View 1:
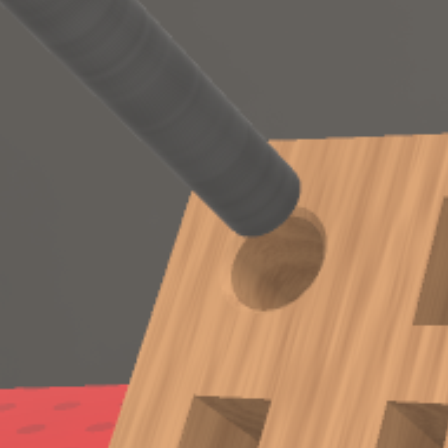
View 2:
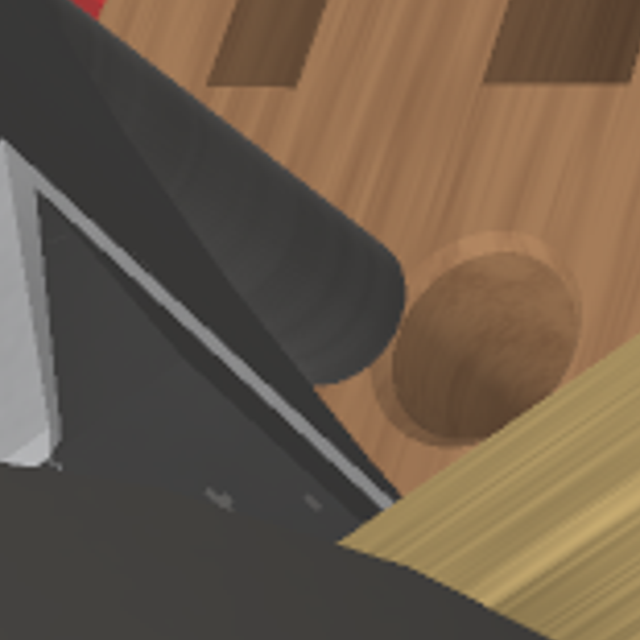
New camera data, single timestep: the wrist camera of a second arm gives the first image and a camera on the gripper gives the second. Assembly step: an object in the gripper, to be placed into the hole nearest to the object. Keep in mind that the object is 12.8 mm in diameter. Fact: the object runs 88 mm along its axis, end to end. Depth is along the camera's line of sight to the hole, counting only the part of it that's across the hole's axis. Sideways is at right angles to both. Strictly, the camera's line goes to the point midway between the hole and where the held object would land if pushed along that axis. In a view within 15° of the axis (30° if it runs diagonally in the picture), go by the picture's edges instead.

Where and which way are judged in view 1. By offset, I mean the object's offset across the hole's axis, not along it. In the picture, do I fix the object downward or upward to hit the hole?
Fix it downward in the picture.
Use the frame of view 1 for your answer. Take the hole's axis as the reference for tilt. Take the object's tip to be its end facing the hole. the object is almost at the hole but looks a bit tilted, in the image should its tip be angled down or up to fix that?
its tip should be angled up.
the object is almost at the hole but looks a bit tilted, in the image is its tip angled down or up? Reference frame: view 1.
its tip is angled down.
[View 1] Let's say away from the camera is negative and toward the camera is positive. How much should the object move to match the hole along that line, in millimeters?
-1.3 mm
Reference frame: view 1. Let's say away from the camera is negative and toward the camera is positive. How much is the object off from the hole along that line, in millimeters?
+1.3 mm
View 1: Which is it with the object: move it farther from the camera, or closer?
Move it farther from the camera, 1.3 mm.
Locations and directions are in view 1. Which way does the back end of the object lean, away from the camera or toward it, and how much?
Away from the camera, 2 degrees.
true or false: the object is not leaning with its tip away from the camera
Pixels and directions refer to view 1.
true
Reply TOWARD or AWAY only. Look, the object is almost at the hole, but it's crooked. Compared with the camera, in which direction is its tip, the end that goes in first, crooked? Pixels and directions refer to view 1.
TOWARD
